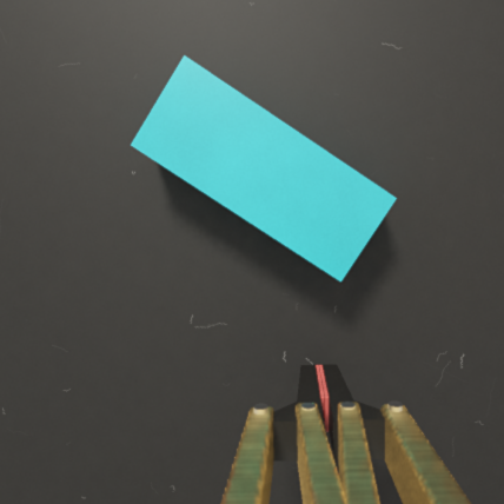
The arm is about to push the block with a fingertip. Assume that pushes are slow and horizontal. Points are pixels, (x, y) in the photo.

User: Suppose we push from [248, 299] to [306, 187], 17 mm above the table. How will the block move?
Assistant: It slides, and turns counterclockwise by about 30° (seen from above).
